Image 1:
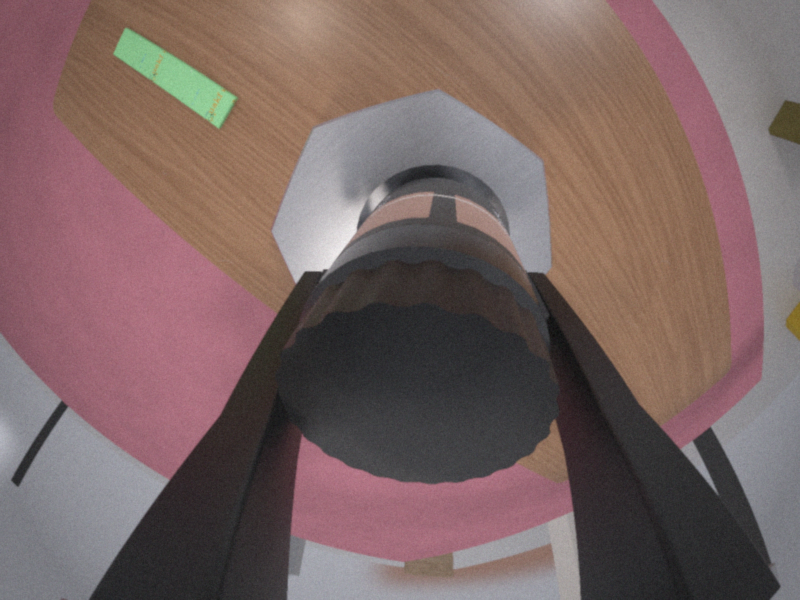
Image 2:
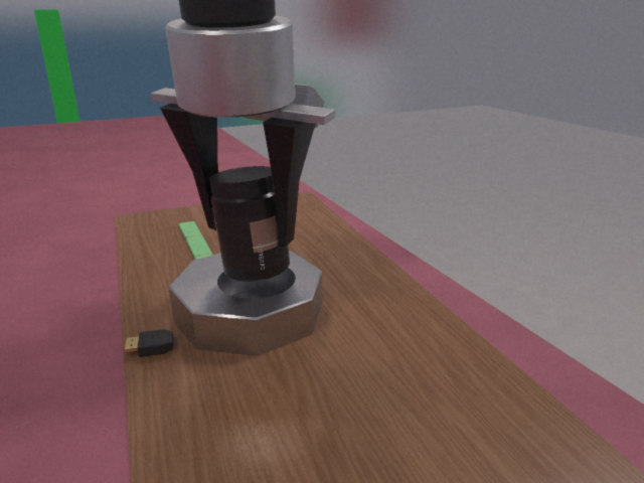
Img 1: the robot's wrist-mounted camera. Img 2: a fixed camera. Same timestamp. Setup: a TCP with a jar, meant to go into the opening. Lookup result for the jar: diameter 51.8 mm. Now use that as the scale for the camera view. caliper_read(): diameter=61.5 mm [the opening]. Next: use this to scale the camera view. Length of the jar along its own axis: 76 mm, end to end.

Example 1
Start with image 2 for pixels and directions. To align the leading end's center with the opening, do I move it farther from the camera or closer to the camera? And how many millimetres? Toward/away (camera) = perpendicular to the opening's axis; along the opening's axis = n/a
Closer, 1.4 mm
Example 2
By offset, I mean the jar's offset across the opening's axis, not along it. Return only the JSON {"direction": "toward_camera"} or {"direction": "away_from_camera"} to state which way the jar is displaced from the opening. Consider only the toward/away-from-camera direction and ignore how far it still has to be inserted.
{"direction": "away_from_camera"}
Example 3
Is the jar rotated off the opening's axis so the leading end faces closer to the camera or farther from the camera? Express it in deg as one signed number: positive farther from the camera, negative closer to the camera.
-3
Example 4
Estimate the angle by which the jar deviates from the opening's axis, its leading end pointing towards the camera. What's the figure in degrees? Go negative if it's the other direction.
+3
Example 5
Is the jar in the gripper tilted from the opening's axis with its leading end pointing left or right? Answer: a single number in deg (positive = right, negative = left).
+5
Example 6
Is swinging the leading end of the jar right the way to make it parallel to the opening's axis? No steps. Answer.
No
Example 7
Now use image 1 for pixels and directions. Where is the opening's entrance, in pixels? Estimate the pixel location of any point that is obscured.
(433,242)
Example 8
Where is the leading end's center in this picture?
(435,246)
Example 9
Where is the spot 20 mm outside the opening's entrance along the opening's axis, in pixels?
(437,265)
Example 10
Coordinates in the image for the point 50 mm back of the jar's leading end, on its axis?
(425,331)
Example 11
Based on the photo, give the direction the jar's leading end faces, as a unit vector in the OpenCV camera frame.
[0.14, -0.53, 0.83]
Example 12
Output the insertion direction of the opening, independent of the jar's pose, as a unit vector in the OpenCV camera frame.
[0.04, -0.54, 0.84]
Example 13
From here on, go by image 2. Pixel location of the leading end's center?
(257,268)
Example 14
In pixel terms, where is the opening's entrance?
(256,278)
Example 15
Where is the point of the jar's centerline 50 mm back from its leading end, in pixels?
(248,207)
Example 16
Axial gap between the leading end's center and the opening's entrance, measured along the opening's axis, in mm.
8.5 mm
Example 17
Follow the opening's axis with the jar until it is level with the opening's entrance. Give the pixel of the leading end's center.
(258,277)
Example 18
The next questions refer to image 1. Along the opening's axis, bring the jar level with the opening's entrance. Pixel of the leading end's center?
(434,238)
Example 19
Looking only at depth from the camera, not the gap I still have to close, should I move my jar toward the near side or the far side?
Toward the far side.
